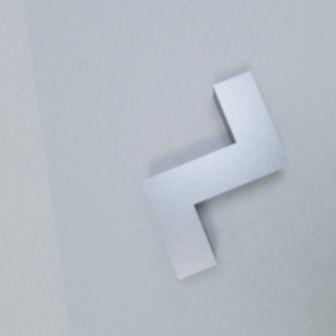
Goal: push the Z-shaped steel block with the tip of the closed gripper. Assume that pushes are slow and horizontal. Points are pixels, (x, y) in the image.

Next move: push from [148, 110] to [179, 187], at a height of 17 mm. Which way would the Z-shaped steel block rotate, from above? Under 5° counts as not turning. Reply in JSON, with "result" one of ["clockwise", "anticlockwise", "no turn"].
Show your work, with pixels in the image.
In the image, it goes mostly down.
The center of mass is at [214, 174].
The push's line passes left of the center of mass.
Pushing down, left of the center of mass, turns it counterclockwise.
Answer: {"result": "anticlockwise"}
